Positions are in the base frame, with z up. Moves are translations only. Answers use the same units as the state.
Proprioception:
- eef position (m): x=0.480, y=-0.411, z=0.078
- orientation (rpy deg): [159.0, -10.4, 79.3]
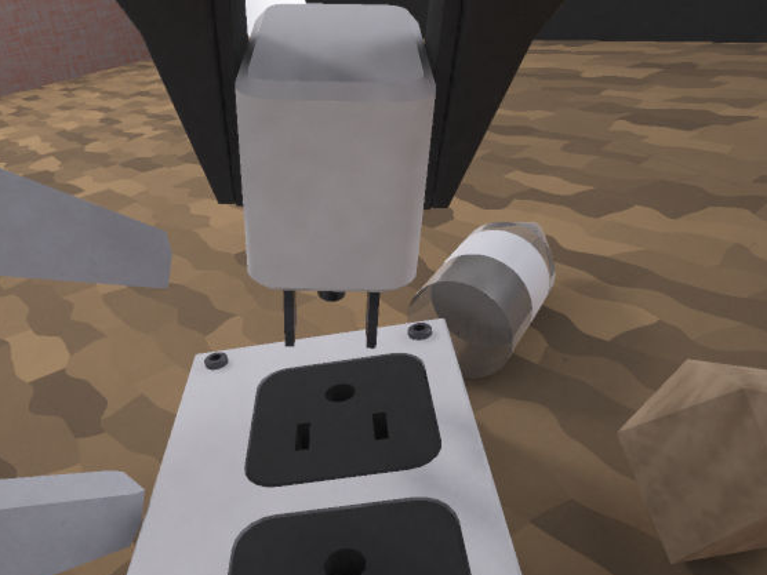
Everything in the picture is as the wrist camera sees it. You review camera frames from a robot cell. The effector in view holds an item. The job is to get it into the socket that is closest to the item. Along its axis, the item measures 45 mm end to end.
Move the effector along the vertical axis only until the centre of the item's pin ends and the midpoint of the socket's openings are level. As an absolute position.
x=0.480, y=-0.411, z=0.063
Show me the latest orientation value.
[159.0, -10.4, 79.3]
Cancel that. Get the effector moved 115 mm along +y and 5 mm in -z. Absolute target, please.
x=0.480, y=-0.296, z=0.073
